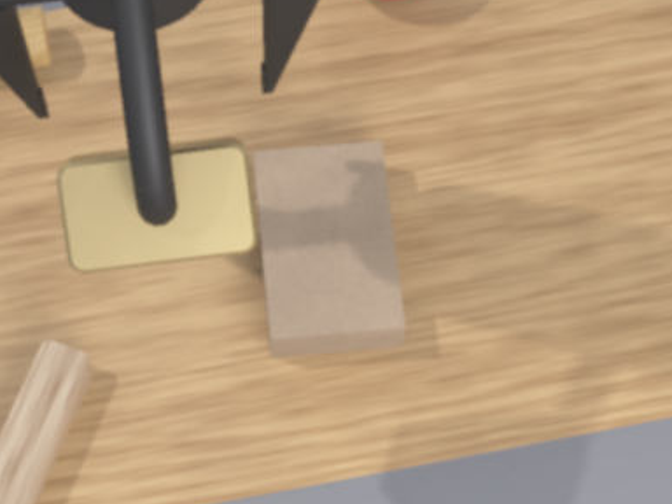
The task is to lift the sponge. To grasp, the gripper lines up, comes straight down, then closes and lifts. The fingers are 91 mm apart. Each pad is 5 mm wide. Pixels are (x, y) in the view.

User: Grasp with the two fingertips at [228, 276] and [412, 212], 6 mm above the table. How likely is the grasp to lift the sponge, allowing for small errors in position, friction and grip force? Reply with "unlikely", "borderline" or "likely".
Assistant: likely
